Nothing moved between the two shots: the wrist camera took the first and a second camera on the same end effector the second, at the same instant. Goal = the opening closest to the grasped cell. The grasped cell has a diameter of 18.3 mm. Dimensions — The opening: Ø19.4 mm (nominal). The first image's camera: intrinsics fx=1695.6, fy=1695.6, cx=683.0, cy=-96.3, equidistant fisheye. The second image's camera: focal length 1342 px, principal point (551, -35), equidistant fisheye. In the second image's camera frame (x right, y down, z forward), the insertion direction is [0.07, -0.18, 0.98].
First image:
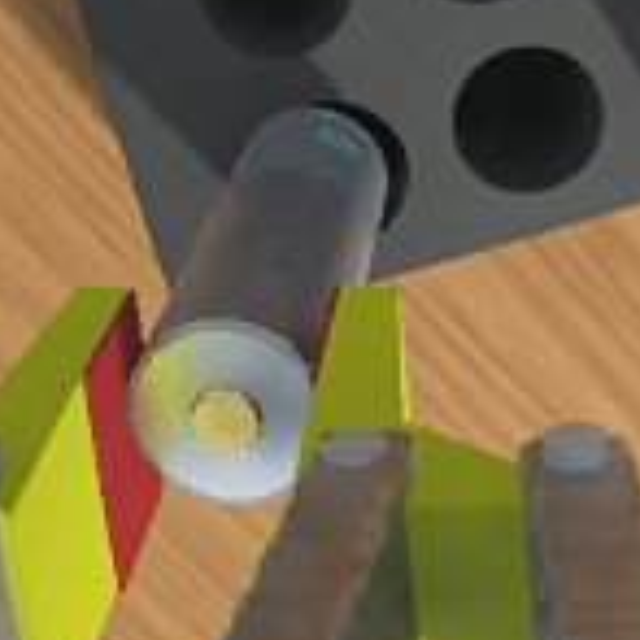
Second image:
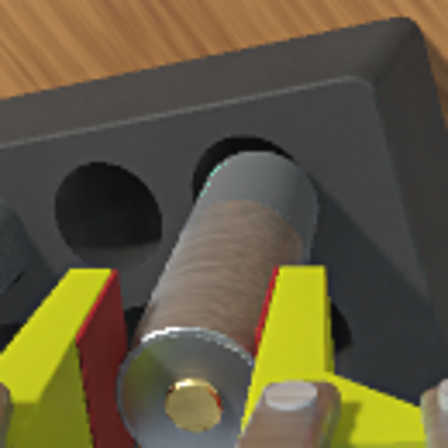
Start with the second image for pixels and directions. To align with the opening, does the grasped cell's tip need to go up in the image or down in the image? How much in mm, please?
0.8 mm up

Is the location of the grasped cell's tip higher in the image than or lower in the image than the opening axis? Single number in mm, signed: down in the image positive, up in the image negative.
0.8

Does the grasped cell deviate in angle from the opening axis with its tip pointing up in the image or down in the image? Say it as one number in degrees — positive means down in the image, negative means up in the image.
1.0

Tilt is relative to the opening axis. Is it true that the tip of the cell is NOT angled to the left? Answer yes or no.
no

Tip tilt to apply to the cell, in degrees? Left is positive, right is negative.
-9.3°

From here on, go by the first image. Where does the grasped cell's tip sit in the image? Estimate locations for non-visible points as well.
(313, 178)

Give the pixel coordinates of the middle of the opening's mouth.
(332, 176)

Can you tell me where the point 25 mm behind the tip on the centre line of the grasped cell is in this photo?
(286, 251)

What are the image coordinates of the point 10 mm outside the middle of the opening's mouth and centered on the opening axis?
(336, 201)

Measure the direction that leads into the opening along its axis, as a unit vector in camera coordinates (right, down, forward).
[-0.25, -0.14, 0.96]

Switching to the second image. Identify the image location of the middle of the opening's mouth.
(249, 194)

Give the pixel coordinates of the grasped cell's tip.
(260, 206)

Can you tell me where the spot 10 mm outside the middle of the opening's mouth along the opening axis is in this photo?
(231, 216)

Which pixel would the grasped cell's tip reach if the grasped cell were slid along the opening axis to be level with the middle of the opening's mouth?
(264, 199)

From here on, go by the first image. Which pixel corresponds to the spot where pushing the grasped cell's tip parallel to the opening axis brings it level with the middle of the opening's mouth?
(312, 171)

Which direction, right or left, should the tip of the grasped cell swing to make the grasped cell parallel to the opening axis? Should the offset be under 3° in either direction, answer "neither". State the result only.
Left

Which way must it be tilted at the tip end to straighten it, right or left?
left
